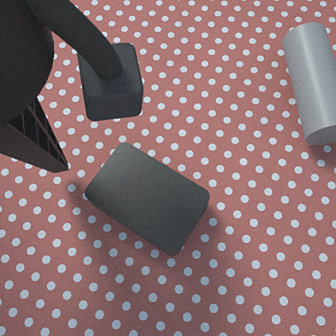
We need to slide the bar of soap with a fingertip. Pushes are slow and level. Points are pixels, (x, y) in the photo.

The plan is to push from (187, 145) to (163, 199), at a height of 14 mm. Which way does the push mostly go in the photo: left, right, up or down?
down

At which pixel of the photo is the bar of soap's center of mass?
(148, 198)

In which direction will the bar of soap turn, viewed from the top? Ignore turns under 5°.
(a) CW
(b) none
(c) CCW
a
